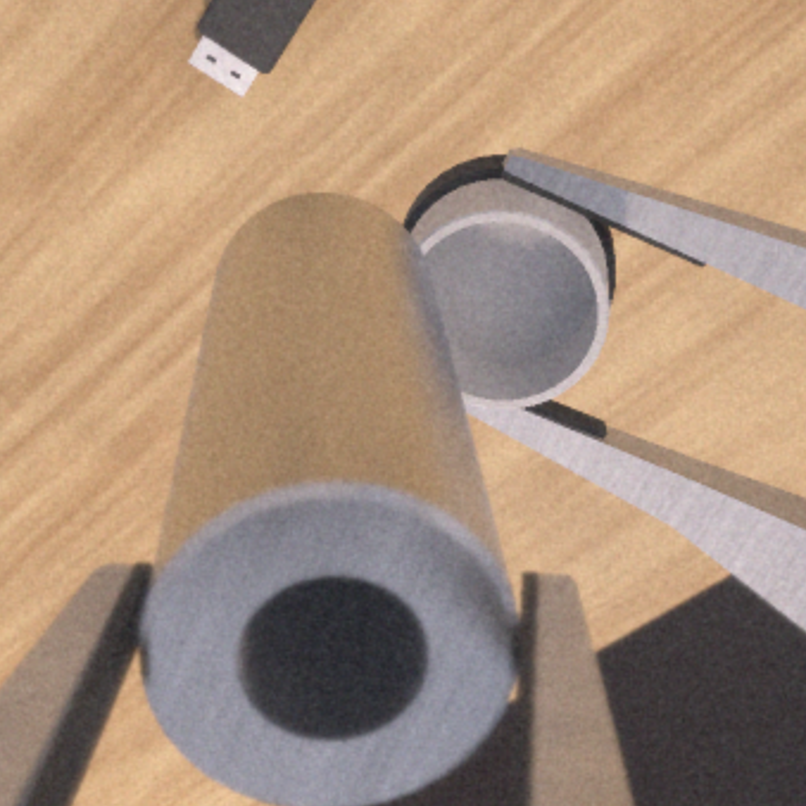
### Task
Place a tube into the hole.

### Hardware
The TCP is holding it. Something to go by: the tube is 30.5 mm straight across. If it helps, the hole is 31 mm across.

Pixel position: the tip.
(324, 299)
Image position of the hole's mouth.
(501, 313)
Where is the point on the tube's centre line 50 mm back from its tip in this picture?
(327, 432)
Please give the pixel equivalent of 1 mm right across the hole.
6.3
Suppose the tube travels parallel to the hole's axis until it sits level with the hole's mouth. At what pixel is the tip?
(347, 236)
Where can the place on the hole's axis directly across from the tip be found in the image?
(494, 382)
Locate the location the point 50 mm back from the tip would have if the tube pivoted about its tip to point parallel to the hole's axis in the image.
(260, 477)
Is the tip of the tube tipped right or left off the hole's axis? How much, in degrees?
left, 7 deg
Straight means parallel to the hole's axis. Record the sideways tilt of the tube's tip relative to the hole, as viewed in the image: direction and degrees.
Left, 7°
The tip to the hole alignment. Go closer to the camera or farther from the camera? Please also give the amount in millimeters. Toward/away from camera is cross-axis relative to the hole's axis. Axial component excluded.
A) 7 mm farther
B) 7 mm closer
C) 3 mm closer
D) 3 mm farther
A
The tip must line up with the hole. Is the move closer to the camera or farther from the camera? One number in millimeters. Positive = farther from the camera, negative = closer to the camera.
7
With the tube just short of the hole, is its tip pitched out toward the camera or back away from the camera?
Back away from the camera
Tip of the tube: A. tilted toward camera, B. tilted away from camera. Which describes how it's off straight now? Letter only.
B
